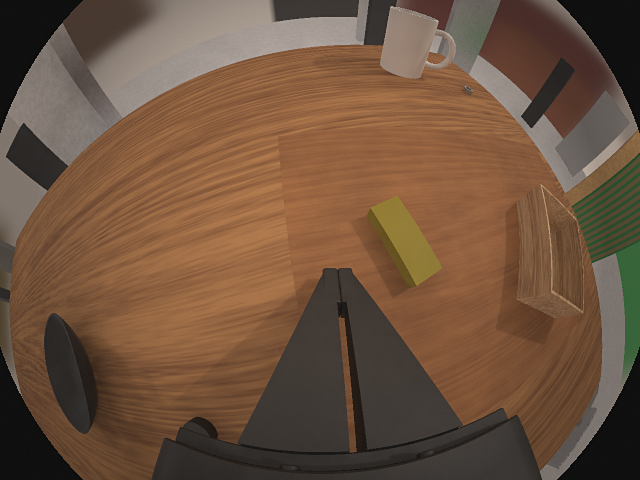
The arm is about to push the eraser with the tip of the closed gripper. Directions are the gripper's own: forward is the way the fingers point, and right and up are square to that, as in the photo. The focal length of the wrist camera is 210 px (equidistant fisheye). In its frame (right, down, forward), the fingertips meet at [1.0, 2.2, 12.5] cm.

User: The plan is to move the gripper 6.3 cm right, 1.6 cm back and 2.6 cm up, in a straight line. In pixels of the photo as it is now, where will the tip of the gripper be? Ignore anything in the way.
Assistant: [452, 249]

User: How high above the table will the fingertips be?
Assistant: 3.5 cm

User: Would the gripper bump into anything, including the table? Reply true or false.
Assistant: false

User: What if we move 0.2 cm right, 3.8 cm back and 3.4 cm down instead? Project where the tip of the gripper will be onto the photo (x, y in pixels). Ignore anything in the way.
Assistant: [341, 362]
